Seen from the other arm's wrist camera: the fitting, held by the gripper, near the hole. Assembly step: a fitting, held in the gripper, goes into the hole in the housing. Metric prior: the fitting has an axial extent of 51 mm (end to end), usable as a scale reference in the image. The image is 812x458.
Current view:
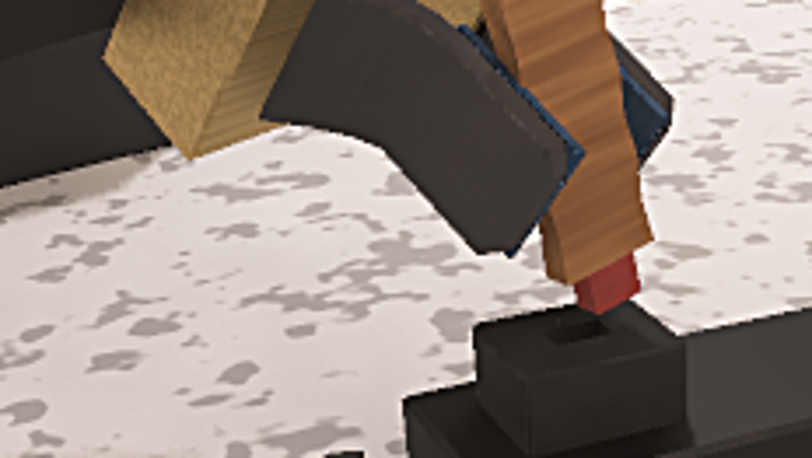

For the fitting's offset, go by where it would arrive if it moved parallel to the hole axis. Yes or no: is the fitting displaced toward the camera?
No
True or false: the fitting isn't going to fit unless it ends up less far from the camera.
True
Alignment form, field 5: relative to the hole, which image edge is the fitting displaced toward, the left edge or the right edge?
Right edge
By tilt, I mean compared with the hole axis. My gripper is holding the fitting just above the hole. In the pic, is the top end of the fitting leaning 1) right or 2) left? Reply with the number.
2
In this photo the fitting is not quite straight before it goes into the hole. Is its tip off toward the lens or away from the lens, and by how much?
Away from the lens, 5°
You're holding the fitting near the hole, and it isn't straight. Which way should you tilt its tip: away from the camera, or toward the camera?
toward
